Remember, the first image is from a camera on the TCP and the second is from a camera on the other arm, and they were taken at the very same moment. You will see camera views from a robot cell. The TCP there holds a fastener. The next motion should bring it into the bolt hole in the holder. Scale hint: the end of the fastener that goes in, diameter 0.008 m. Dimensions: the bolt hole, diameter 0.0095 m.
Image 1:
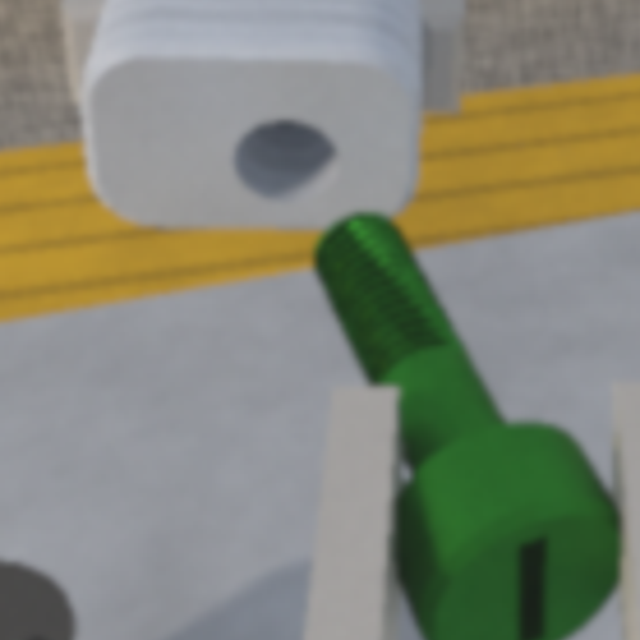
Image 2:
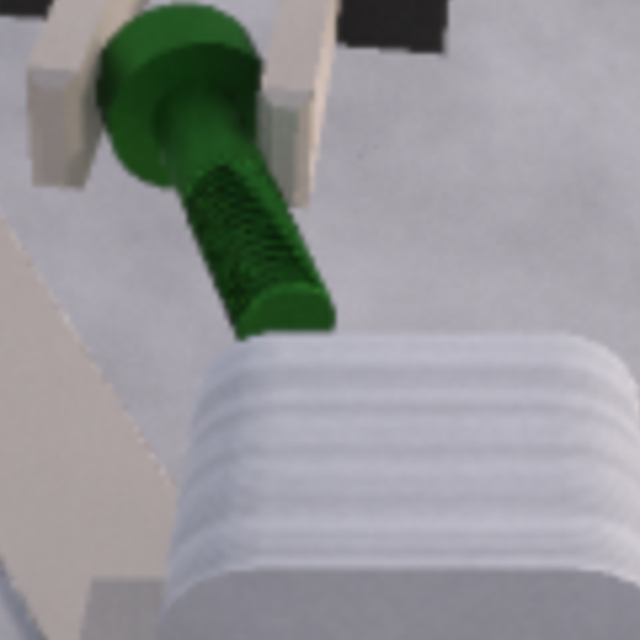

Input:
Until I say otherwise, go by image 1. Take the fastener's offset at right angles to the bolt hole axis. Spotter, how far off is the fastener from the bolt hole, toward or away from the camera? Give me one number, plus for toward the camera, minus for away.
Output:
+1.9 mm
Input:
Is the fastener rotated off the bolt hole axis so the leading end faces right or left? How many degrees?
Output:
19° left
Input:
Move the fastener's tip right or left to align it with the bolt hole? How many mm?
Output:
6.5 mm left
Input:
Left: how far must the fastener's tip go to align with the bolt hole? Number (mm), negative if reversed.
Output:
+6.5
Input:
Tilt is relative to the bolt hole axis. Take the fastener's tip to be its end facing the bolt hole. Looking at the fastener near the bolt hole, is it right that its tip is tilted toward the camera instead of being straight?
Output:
No
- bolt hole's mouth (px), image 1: (286, 161)
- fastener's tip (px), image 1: (356, 247)
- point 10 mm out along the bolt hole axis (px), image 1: (278, 235)
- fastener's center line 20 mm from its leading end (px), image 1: (439, 411)
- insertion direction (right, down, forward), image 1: [-0.08, -0.57, 0.82]
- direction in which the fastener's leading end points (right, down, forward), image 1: [-0.40, -0.50, 0.76]
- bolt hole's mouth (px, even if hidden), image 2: (373, 462)
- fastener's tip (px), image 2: (288, 328)
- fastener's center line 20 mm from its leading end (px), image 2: (221, 178)
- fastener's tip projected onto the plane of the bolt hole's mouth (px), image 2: (276, 446)
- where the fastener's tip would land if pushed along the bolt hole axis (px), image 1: (360, 150)
